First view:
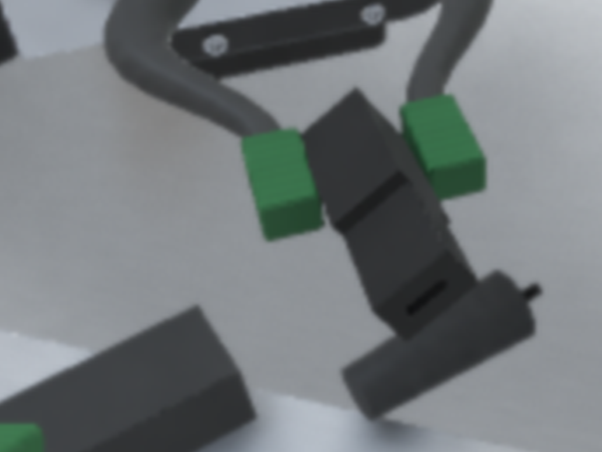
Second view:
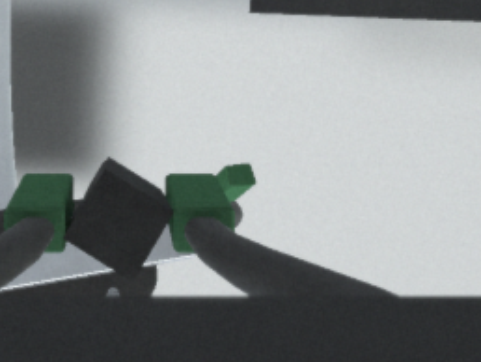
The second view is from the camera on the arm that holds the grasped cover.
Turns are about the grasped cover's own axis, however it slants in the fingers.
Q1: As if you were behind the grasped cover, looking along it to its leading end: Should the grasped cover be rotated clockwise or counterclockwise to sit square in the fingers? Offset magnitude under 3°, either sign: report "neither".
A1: counterclockwise
